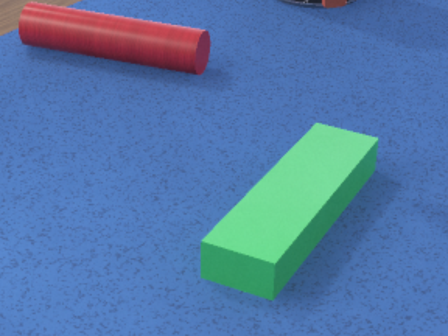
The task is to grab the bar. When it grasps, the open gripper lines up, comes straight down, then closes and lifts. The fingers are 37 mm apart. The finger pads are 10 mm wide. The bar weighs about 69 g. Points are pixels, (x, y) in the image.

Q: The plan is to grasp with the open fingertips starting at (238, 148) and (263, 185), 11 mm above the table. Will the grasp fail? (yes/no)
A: yes
